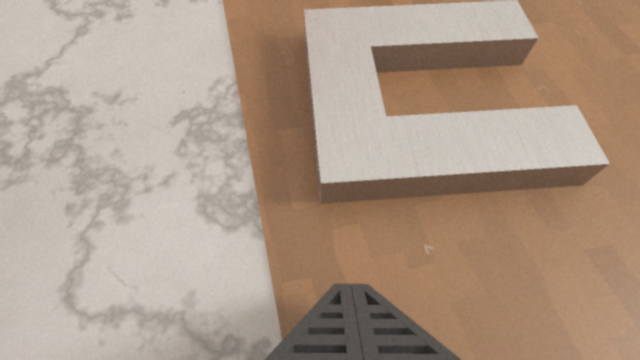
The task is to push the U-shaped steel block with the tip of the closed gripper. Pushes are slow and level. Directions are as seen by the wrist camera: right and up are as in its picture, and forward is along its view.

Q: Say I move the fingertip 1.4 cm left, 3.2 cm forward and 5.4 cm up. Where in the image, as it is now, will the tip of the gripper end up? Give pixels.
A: (308, 139)

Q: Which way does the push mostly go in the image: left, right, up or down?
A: up

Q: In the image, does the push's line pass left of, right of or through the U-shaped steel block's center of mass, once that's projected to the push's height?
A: Left of it

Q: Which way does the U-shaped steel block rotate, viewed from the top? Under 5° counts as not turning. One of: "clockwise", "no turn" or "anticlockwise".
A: clockwise
